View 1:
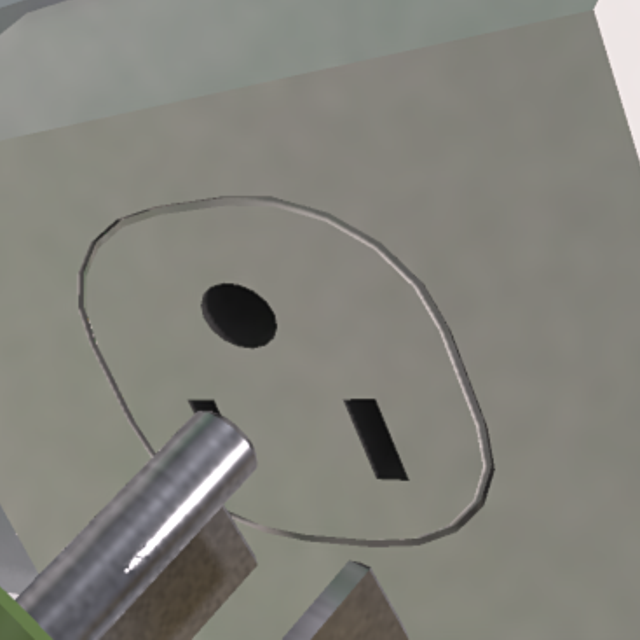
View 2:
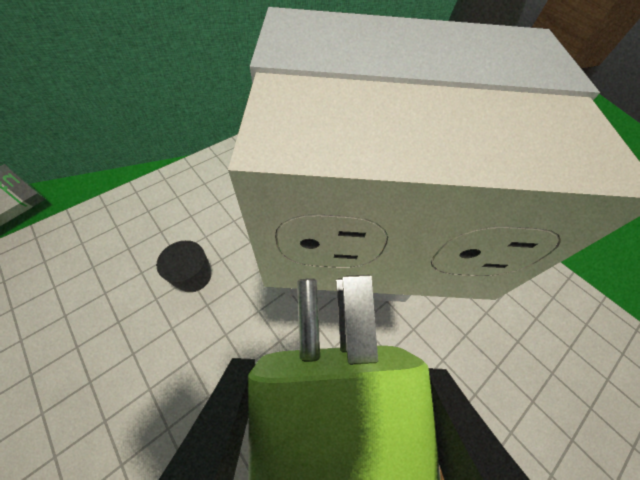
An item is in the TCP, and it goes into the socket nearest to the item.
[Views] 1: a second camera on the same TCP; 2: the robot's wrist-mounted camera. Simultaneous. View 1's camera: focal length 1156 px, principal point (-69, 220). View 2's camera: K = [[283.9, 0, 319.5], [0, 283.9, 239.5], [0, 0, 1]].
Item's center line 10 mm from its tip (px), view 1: (164, 619)
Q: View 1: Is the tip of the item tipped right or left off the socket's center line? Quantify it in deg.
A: Right, 11 degrees
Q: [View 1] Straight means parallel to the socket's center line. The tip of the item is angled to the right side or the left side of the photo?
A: It is angled to the right side.
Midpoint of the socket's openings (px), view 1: (268, 382)
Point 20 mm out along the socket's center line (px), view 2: (328, 315)
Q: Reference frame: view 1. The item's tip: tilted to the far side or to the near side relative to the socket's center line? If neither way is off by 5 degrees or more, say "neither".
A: Near side
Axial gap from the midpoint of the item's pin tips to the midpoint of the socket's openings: 12.3 mm
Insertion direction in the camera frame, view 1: [0.56, -0.53, 0.64]
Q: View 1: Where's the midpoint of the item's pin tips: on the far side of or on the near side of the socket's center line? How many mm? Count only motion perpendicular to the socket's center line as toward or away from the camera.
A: Near side, 3.6 mm
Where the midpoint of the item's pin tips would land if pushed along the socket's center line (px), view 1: (337, 381)
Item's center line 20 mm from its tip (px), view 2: (335, 365)
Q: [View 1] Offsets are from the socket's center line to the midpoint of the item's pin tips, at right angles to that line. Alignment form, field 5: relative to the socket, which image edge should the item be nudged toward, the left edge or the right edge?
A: Left edge
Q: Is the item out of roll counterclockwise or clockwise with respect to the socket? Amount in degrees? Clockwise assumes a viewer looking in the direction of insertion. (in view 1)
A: 0 degrees
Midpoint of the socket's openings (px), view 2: (330, 245)
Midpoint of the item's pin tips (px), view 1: (270, 502)
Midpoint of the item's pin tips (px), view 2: (331, 277)
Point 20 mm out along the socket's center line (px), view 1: (144, 583)
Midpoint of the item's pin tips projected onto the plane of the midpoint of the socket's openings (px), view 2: (332, 235)
